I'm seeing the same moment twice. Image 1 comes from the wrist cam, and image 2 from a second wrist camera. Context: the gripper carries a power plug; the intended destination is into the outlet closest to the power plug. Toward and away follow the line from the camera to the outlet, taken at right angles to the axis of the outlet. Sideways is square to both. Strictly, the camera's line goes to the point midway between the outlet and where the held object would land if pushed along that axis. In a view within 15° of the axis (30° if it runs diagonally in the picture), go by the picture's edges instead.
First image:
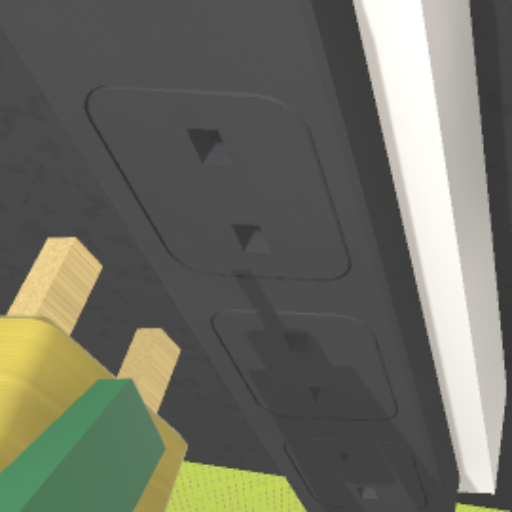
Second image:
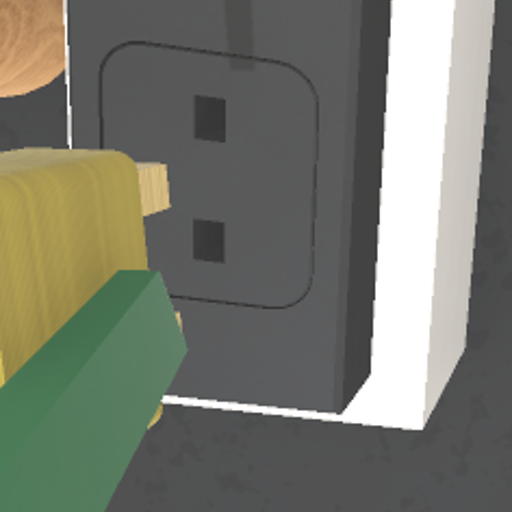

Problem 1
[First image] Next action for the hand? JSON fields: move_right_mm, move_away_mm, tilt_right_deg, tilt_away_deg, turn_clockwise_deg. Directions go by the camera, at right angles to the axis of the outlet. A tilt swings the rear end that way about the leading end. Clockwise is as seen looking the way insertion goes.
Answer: {"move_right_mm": 8.3, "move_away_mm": 0.2, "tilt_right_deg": -2, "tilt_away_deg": -2, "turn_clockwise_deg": 6}
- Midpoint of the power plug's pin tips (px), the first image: (122, 296)
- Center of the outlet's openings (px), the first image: (232, 196)
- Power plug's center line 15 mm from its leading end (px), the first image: (85, 379)
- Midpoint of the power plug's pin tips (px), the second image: (162, 259)
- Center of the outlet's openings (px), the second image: (209, 181)
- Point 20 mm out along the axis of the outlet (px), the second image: (146, 207)
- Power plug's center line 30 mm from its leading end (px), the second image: (19, 323)
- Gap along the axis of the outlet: 28.5 mm
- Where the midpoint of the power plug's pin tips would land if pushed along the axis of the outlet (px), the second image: (248, 213)
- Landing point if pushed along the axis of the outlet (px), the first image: (184, 173)
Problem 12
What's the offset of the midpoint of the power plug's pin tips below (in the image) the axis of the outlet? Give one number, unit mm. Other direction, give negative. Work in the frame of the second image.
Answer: 7.7
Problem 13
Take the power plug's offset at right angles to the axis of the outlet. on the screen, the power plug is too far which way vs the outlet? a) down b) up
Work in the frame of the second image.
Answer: a
